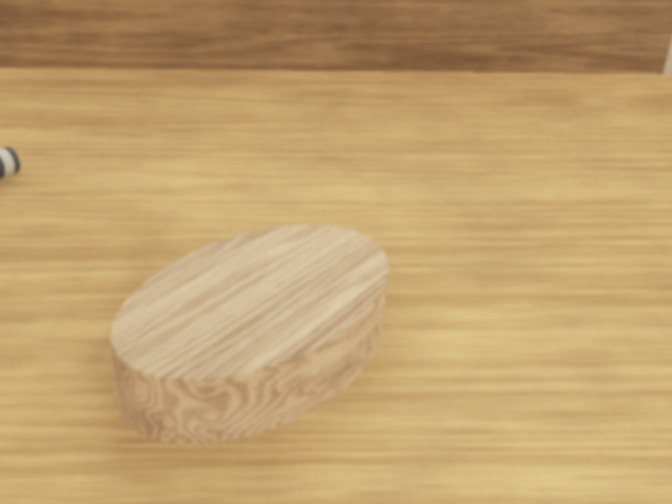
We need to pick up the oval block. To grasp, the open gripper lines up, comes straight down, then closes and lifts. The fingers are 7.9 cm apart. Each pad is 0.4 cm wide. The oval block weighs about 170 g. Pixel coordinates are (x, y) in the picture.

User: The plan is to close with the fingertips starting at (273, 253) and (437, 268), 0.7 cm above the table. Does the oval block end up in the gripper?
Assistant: No
